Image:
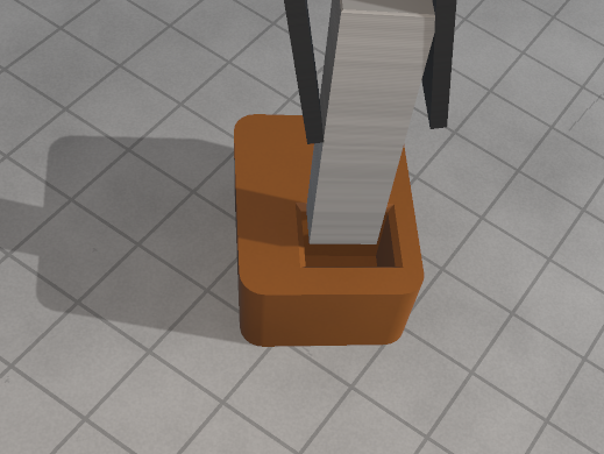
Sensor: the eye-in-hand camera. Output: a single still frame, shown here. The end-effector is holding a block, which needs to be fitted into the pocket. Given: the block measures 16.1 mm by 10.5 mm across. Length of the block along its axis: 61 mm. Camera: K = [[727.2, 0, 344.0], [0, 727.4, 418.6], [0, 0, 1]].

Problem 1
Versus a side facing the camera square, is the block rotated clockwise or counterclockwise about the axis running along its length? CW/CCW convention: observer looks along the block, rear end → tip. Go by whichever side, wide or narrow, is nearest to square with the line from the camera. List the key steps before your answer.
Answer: Across its tip, its midline runs from (307, 226) to (373, 227)
Square to the camera, that would run from (308, 219) to (373, 233)
So it's rolled about 14° counterclockwise
Answer: Counterclockwise
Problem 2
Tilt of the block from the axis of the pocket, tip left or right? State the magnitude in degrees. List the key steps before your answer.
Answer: Tip at (341, 226)
50 mm back along its center line: (376, 47)
If it were straight, that would be at (375, 48)
The difference has a component of 0.5 px right
At about 5.65 px/mm, that's 0.5 / 5.65 = 0.1 mm
Its rear end leans asin(0.1 / 50) = 0° that way
Answer: 0°
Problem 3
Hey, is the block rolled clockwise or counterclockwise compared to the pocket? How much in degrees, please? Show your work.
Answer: Across its tip, its midline runs from (307, 226) to (373, 227)
Matched to the pocket, that would run from (307, 226) to (373, 227)
So it's rolled about 0°
Answer: 0°
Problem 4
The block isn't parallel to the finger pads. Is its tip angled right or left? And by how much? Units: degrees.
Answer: 12° left
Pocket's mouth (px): (348, 234)
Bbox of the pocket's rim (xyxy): [301, 207, 396, 262]
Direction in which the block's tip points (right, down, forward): [-0.13, 0.39, 0.91]
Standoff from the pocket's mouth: 2.7 mm
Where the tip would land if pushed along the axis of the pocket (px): (339, 234)
